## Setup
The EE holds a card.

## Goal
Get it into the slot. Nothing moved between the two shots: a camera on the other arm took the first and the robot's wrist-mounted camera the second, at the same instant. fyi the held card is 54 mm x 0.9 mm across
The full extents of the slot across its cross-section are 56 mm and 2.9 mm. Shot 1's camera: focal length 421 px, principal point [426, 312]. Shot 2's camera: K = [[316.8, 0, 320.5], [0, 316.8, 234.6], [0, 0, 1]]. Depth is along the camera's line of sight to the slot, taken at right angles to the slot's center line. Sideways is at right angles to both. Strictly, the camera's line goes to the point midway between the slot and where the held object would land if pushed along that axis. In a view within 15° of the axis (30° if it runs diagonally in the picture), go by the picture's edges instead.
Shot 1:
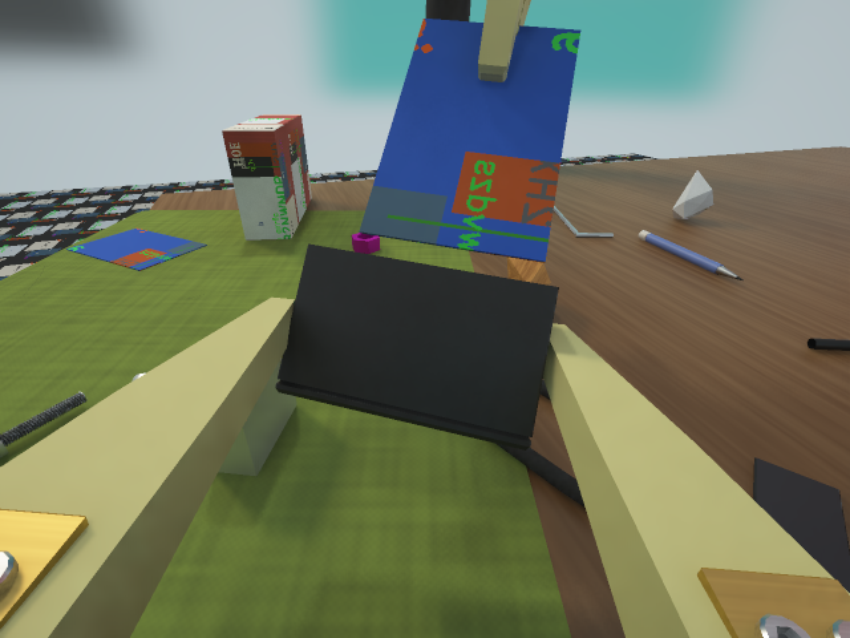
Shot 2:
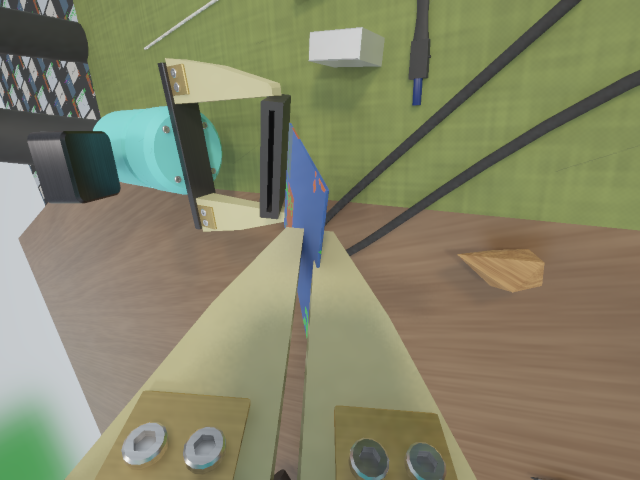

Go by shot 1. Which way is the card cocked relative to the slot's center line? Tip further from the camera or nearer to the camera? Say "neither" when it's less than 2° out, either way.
Nearer
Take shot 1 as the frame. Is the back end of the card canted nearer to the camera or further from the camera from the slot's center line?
Further
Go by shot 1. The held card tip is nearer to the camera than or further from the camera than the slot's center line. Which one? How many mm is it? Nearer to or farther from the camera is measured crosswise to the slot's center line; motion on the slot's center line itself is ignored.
9.8 mm further
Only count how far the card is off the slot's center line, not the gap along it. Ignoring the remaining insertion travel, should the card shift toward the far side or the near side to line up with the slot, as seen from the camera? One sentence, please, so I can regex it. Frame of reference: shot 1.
It should shift toward the near side.
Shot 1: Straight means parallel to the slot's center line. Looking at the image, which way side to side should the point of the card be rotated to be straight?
Right
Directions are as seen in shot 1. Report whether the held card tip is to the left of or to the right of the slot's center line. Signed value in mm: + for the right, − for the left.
3.8
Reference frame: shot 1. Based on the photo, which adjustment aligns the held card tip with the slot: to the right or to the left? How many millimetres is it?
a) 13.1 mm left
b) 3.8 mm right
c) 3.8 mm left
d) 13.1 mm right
c
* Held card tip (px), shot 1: [448, 247]
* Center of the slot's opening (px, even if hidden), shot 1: [430, 269]
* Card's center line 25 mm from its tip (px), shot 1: [465, 173]
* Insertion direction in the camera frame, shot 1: [-0.20, 0.98, -0.08]
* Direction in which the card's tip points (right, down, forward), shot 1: [-0.22, 0.93, -0.29]
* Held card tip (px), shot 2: [287, 177]
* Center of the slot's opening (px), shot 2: [270, 165]
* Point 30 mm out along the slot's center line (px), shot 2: [259, 184]
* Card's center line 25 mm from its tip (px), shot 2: [292, 195]
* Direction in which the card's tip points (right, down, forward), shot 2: [-0.19, -0.49, 0.85]
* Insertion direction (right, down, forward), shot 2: [0.02, -0.49, 0.87]
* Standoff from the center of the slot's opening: 9.1 mm
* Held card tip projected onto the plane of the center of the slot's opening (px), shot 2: [289, 171]
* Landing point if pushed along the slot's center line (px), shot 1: [442, 278]
